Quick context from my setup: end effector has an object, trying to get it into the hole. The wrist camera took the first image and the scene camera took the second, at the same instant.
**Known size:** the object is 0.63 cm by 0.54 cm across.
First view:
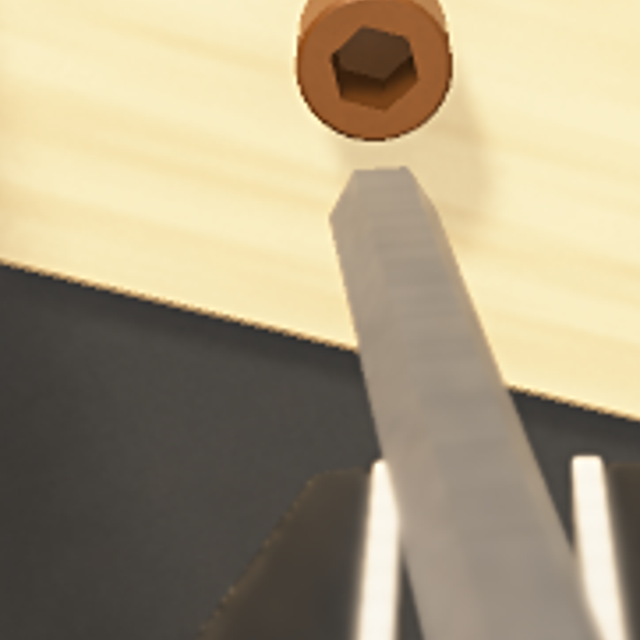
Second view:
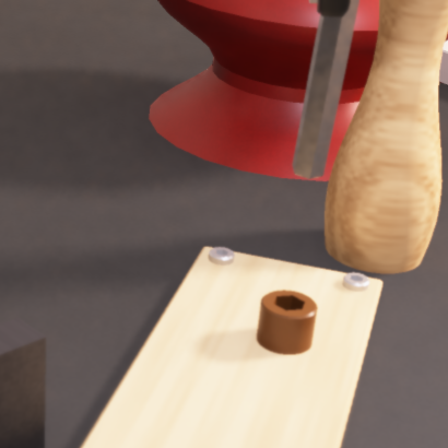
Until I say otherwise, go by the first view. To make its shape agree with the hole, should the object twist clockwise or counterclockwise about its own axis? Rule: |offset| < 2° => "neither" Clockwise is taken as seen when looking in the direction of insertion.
Clockwise
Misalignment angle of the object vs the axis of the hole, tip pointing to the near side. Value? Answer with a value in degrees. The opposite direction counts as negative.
-2.0
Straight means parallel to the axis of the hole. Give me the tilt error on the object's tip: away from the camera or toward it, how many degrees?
Away from the camera, 2.0°
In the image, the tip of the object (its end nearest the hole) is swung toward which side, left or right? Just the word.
left
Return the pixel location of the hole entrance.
[374, 68]
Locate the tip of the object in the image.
[381, 211]
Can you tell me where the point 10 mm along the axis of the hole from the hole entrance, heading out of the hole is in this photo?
[376, 114]
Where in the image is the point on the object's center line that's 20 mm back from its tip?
[424, 349]
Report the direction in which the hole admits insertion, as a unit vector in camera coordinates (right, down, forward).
[-0.07, -0.25, 0.96]
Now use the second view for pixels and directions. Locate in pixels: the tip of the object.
[307, 172]
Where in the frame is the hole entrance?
[289, 302]
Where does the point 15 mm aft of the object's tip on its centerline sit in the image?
[322, 95]
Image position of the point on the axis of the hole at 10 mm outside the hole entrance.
[295, 257]
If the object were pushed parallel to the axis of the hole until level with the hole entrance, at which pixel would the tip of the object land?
[289, 302]
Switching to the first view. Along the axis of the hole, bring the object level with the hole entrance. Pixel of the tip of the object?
[374, 68]
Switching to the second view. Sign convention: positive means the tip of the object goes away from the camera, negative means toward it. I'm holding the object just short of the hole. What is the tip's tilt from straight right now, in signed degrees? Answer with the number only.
4.5
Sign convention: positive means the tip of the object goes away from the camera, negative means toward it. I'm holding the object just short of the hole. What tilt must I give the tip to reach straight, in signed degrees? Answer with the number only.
-4.5
